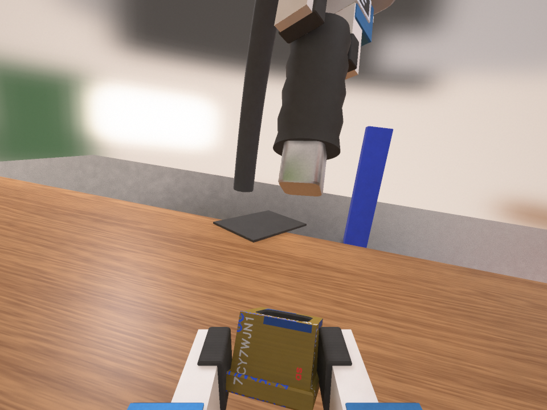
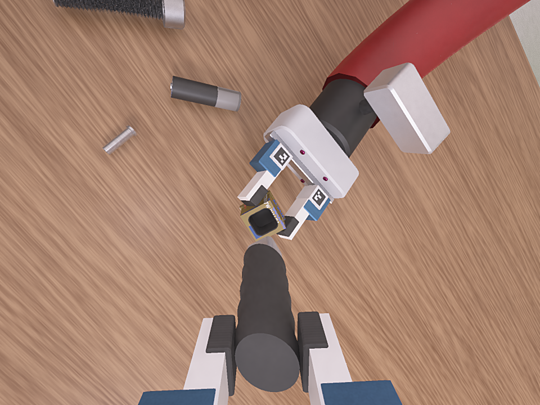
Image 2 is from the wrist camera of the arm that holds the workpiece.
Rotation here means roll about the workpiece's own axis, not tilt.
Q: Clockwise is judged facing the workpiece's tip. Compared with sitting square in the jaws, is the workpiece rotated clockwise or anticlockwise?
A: clockwise
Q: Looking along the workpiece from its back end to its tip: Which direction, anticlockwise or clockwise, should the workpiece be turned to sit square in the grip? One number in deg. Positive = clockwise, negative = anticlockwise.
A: +27
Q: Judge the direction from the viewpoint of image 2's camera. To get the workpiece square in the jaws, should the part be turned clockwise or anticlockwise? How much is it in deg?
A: 27 degrees clockwise
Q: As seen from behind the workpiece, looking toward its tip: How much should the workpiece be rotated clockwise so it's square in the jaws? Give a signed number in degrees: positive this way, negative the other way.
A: +27
